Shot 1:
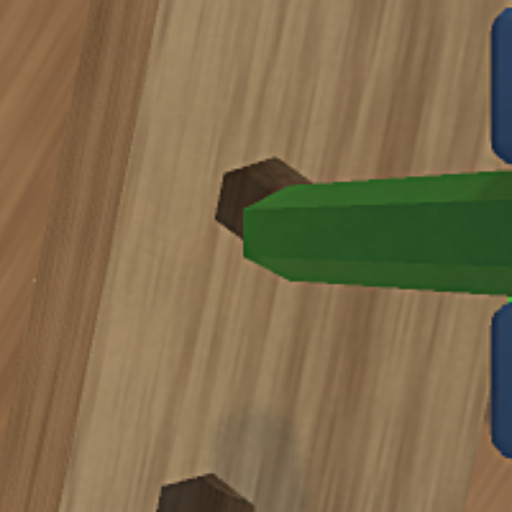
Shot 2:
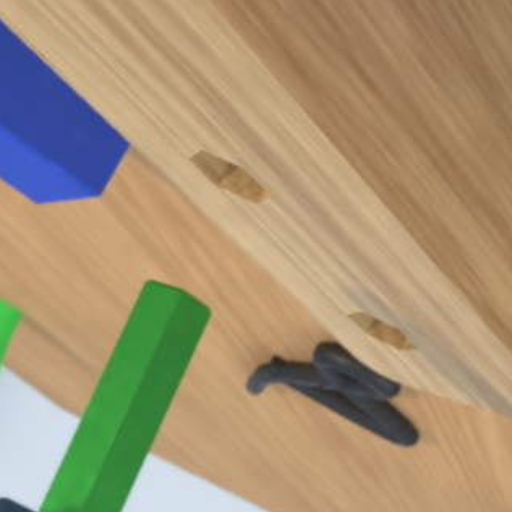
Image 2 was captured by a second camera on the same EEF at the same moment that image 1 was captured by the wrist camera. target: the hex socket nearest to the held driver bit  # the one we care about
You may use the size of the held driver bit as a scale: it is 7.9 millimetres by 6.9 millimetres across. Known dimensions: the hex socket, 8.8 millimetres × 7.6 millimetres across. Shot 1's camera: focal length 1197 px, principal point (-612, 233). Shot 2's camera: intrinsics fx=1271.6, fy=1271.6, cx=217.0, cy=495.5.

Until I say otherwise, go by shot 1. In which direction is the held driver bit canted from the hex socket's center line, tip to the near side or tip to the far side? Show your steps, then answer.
If it were straight, the held driver bit would be seen about 20° from end-on
It's seen about 26° from end-on
Its tail end leans 26 - 20 = 6° to the far side, so its tip points to the near side
So: Near side

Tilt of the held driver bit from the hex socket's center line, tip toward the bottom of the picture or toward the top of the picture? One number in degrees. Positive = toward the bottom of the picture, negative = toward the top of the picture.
-3

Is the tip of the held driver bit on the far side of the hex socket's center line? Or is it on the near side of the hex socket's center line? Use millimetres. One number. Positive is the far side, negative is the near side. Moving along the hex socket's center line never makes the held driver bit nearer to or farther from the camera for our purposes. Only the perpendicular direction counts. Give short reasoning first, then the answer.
Shot 1: tip at (285, 233), hex socket at (266, 203)
Shot 2: tip at (177, 297), hex socket at (229, 177)
Let g be the gap along the axis, d the offset away from shot 1's camera, and s the offset downward in shot 1
s ≈ 2.8 mm
In shot 1 it looks 0.9 mm out along the axis: 0.34 g + 0.94 d - 0.03 s = 0.9
In shot 2 it looks 12.1 mm out along the axis: 0.95 g - 0.28 d + 0.11 s = 12.1
Solving: g = 11.5 mm, d = -3.1 mm
So: -3.1

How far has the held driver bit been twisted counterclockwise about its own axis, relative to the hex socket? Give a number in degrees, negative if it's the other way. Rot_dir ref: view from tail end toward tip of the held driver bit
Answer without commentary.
+11
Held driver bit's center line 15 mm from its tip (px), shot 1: (401, 233)
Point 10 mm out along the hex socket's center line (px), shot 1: (316, 196)
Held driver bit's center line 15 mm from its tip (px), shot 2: (112, 439)
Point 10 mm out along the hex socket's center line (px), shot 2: (177, 269)
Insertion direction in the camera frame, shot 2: [0.48, -0.87, 0.09]
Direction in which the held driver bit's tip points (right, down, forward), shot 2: [0.40, -0.90, 0.14]
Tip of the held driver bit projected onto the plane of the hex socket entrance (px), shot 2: (235, 195)
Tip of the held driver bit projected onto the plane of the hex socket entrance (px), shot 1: (232, 237)

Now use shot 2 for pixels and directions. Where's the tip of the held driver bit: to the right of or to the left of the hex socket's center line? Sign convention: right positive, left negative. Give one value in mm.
+1.3

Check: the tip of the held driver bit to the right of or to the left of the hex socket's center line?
Right
